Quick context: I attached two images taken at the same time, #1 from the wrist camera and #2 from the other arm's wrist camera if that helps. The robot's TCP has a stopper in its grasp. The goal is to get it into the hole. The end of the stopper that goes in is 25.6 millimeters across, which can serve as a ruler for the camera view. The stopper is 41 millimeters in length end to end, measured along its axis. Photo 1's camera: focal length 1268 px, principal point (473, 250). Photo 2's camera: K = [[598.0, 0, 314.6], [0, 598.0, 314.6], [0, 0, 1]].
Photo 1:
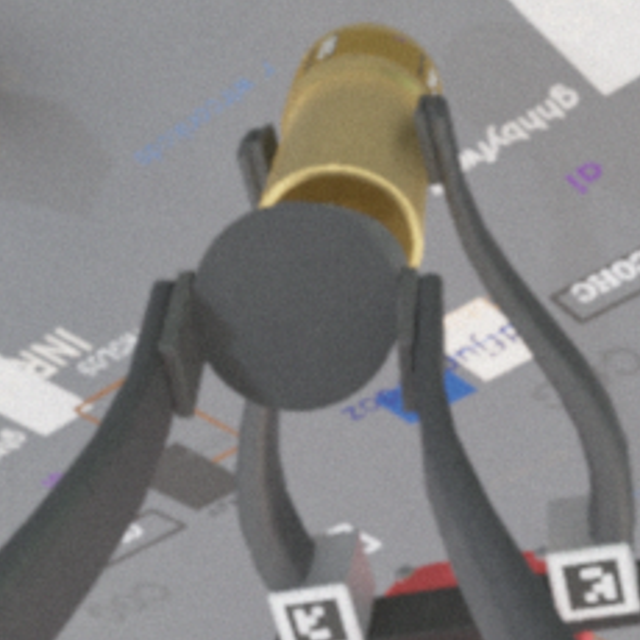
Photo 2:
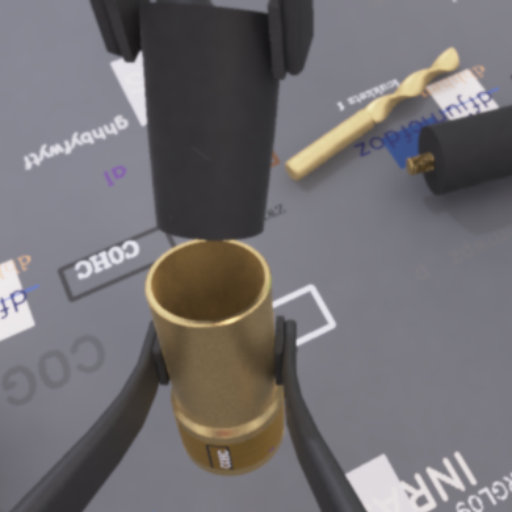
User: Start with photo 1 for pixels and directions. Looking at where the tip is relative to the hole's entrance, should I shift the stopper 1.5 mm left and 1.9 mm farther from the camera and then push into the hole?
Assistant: No. Tilt the stopper's tail end 7 degrees right and 25 degrees farther from the camera, pivoting on its tip. Then make that move, and slide it straight in.
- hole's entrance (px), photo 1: (337, 243)
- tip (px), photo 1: (339, 280)
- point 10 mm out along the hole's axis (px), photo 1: (331, 273)
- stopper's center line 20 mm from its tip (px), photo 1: (320, 292)
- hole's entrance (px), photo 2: (208, 278)
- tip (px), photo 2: (210, 226)
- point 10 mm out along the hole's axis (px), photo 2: (203, 246)
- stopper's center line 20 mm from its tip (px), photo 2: (212, 129)
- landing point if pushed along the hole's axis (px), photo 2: (218, 275)
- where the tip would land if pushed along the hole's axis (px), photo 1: (348, 236)
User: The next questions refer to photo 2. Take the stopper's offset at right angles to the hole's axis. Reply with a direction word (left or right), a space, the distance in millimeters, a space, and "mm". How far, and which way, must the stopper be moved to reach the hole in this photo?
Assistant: left 2.3 mm
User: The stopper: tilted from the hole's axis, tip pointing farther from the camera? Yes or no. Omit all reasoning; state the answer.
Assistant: no
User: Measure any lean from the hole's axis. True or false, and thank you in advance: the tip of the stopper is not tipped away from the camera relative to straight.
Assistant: True
